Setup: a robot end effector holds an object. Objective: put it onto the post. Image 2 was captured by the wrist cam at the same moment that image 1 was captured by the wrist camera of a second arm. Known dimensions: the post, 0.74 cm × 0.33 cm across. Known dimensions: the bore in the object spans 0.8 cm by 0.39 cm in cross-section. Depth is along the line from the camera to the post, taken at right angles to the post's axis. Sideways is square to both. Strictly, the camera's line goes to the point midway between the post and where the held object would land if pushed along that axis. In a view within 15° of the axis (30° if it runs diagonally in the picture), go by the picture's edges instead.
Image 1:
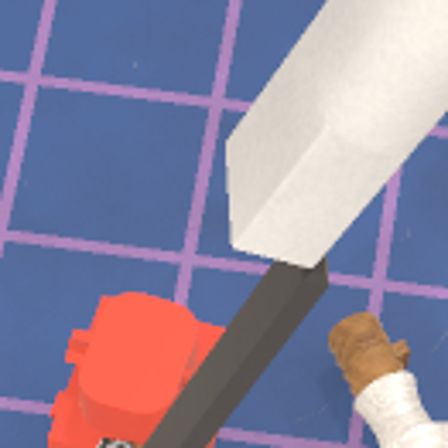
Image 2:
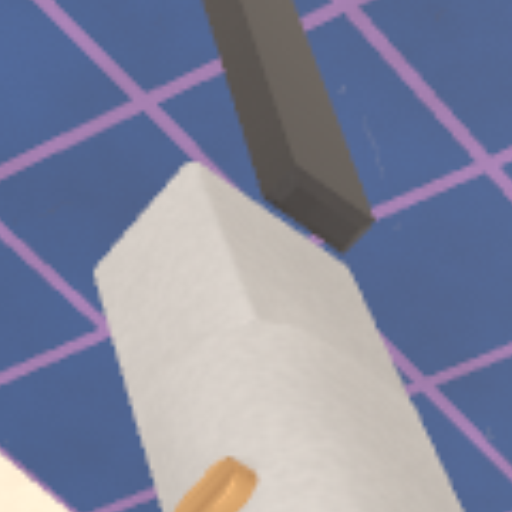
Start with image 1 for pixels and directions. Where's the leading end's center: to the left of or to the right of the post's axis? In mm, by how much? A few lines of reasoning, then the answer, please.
Leading end at (269, 205), post at (317, 251)
Gap along the axis ≈ 1.8 mm
Pushed straight on, it lands at (262, 214)
Its miss has a component of 65.8 px to the left
Scale that way ≈ 8.88 px/mm
Offset = 65.8 / 8.88 = 7.4 mm
So: 7.4 mm left

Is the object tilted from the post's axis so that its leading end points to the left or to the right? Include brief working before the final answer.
Leading end at (269, 205)
30 mm back along its center line: (407, 28)
If it were straight, that would be at (392, 24)
The difference has a component of 15.5 px to the right
At about 10.13 px/mm, that's 15.5 / 10.13 = 1.5 mm
Its back end leans asin(1.5 / 30) = 3° that way, so its leading end points to the left
So: Left

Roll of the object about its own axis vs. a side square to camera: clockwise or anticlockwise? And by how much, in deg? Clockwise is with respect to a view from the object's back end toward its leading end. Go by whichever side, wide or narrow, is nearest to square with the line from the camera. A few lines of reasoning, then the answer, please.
Across its leading end, its midline runs from (227, 194) to (310, 216)
Square to the camera, that would run from (232, 174) to (304, 236)
So it's rolled about 34° anticlockwise
So: 34° anticlockwise

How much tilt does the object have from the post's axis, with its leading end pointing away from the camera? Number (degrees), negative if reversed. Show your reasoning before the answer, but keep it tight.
Leading end at (269, 205)
30 mm back along its center line: (407, 28)
If it were straight, that would be at (392, 24)
The difference has a component of 6.5 px further from the camera
At about 7.0 px/mm, that's 6.5 / 7.0 = 0.9 mm
Its back end leans asin(0.9 / 30) = 2° that way, so its leading end points nearer to the camera
So: -2
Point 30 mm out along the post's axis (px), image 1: (444, 78)
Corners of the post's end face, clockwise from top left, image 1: (309, 228), (322, 231), (325, 274), (312, 271)
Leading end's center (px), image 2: (223, 271)
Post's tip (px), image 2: (321, 216)
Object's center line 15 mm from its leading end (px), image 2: (265, 383)
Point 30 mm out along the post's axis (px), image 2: (407, 468)
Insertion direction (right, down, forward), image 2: [-0.20, -0.53, 0.83]
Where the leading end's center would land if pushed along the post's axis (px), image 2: (219, 258)

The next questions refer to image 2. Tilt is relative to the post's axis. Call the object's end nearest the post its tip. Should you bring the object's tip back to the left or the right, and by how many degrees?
The right, 3°

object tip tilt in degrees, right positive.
-3
